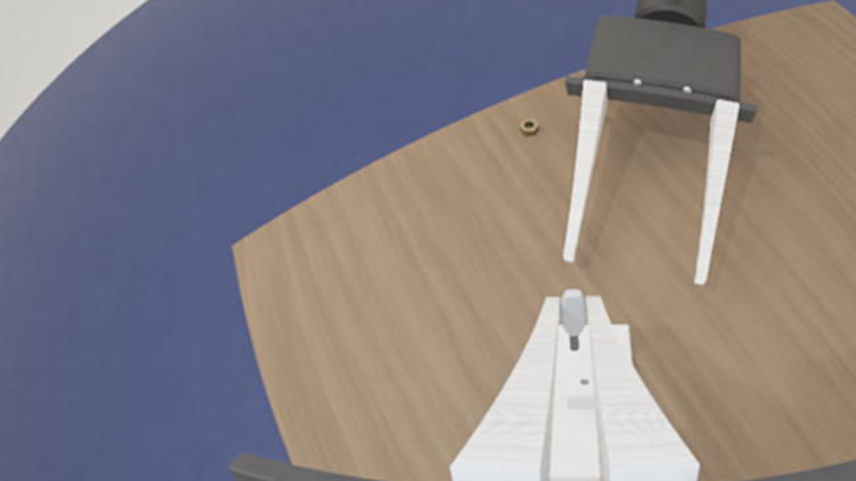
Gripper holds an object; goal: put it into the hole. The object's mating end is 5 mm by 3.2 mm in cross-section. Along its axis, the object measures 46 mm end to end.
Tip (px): (574, 348)
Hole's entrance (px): (584, 381)
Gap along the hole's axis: 20 mm
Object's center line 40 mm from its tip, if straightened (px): (578, 302)
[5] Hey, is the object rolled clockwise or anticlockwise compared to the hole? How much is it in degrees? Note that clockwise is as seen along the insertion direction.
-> Hard to tell from this view: probably between 12 deg clockwise and 24 deg anticlockwise. I'd look again from closer, or from another side.
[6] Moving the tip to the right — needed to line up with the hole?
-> Yes
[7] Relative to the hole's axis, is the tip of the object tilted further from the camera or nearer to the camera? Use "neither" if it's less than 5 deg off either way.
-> neither
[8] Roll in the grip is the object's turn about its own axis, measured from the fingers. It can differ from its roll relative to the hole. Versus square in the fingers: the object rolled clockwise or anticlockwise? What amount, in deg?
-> Unclear from this view: somewhere between 4 deg clockwise and 31 deg anticlockwise. A closer look or another angle would help.
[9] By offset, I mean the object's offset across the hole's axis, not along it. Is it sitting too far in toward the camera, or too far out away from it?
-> Too far out away from it
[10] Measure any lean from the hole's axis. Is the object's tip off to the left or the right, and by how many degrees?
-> The right, 3°
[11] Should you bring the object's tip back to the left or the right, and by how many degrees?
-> The left, 3°
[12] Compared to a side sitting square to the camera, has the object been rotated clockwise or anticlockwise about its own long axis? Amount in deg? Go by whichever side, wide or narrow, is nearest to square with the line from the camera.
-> Unclear from this view: probably between 13 deg clockwise and 23 deg anticlockwise. A closer look or another angle would help.
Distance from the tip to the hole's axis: 11 mm
